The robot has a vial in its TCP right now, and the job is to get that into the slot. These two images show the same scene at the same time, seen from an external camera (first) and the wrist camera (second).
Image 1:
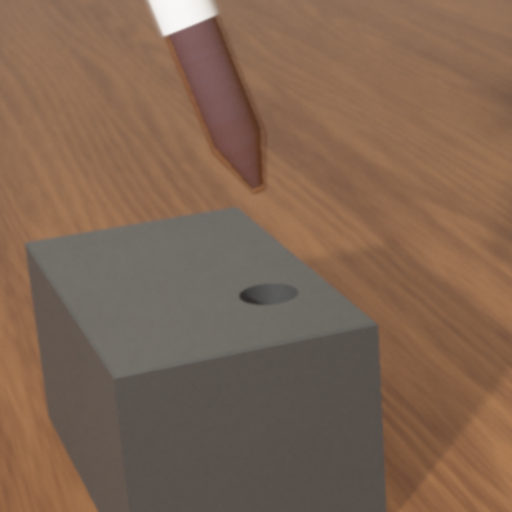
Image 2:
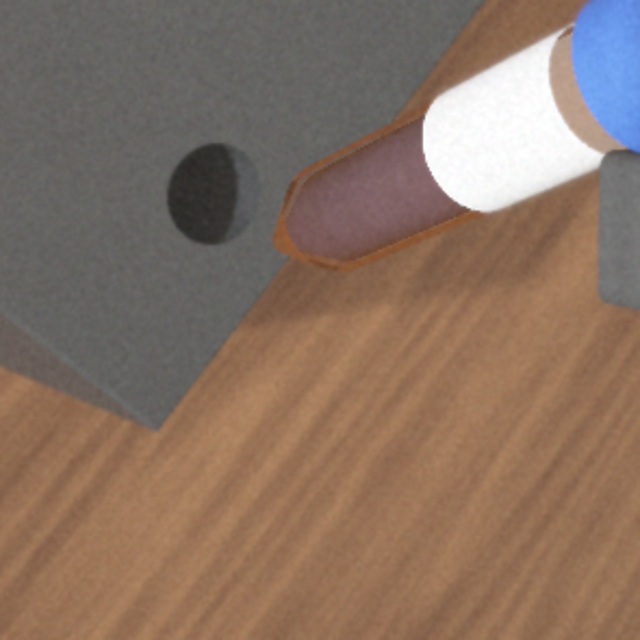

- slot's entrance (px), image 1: (268, 294)
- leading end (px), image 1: (259, 191)
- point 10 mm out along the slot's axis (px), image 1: (264, 231)
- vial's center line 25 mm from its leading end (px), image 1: (192, 26)
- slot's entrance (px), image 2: (215, 194)
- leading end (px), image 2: (284, 240)
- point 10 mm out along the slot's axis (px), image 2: (276, 204)
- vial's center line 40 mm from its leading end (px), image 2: (626, 77)
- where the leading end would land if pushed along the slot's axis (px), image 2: (173, 218)
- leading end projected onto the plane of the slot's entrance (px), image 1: (267, 304)
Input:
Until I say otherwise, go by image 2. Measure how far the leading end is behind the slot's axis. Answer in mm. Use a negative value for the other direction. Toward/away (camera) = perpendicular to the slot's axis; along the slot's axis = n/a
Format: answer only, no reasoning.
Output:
-3
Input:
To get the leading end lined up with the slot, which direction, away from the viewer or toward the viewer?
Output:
away
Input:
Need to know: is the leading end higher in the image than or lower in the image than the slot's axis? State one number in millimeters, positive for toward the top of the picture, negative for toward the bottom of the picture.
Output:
-3
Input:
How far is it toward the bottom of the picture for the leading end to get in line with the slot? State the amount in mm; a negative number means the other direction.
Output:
-3
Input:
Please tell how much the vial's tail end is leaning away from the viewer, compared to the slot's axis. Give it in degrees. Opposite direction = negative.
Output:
-6
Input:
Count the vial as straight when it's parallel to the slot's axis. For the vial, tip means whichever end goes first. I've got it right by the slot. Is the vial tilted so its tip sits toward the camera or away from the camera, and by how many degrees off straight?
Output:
Tip away from the camera, 6°
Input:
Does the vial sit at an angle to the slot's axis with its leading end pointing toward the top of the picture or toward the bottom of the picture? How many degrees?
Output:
down, 19°
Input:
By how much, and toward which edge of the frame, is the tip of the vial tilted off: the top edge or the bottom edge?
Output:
19° toward the bottom edge
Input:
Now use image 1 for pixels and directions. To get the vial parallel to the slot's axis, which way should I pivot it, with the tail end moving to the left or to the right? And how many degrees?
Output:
right, 18°
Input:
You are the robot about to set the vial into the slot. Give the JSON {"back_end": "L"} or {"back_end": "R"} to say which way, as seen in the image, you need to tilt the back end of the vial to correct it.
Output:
{"back_end": "R"}
